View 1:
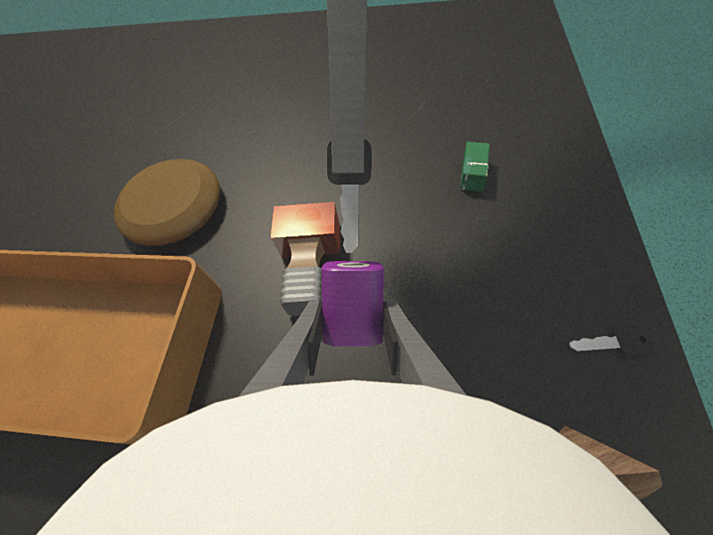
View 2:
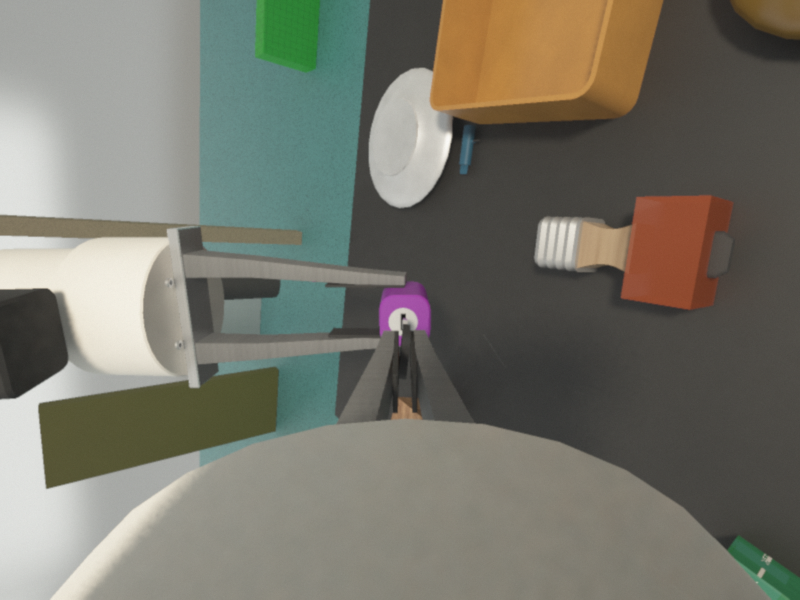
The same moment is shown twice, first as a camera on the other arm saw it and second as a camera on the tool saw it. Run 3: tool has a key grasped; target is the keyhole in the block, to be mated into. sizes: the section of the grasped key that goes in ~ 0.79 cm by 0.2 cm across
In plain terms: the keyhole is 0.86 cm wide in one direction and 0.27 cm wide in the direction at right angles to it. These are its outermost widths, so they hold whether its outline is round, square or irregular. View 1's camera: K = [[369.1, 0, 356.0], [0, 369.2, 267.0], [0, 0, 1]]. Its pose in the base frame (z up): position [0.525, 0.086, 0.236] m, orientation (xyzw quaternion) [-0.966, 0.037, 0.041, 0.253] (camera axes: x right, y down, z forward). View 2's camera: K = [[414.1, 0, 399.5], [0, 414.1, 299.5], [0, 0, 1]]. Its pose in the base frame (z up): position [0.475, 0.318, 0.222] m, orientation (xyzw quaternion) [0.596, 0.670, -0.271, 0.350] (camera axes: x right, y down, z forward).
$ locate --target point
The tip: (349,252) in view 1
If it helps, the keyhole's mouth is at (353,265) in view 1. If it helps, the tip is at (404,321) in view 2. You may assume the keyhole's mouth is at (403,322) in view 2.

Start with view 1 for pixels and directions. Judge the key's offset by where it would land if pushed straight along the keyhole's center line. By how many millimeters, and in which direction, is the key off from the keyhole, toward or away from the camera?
0.7 mm away from the camera

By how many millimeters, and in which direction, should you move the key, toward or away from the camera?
0.7 mm toward the camera

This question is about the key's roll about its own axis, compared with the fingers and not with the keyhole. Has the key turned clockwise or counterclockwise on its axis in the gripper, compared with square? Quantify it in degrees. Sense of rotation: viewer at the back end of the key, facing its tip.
6 degrees clockwise

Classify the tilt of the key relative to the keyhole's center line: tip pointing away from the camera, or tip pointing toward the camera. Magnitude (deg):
0 degrees

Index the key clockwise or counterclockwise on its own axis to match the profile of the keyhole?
counterclockwise
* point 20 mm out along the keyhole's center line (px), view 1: (353,217)
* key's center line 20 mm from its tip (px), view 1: (349,204)
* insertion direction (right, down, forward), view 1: [0.00, 0.99, 0.15]
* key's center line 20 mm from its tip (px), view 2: (404,336)
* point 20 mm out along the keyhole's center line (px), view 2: (403,335)
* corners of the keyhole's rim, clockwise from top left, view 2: (400,313), (405,313), (405,330), (400,330)
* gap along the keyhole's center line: 5.4 mm
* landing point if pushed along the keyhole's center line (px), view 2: (404,318)
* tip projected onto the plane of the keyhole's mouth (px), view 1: (349,264)
